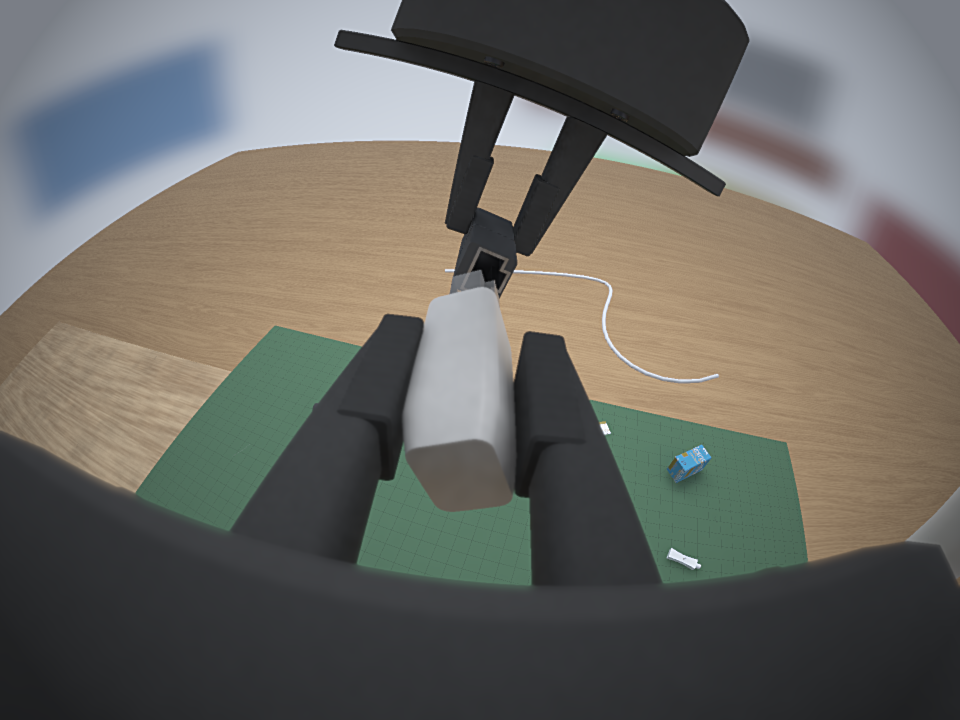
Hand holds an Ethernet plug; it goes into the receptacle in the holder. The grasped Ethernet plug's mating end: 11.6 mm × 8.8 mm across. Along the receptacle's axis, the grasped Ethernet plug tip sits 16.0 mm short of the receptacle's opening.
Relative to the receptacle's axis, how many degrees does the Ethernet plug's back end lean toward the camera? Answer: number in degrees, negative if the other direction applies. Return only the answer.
-1
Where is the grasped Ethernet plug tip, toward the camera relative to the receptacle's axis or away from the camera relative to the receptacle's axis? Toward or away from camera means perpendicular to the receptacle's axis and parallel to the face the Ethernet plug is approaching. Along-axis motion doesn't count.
Toward
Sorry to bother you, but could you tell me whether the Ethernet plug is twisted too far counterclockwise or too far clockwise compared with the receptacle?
Counterclockwise
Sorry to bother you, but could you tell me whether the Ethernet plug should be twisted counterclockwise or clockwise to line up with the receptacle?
Clockwise
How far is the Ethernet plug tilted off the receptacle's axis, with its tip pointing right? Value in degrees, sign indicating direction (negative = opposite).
-1
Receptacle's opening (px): [483, 274]
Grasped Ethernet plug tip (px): [473, 294]
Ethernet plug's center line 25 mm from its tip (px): [469, 359]
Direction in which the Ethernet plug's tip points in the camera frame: [0.02, -0.60, 0.80]
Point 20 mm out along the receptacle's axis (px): [481, 309]
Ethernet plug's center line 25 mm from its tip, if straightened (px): [466, 357]
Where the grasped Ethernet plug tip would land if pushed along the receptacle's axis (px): [476, 268]
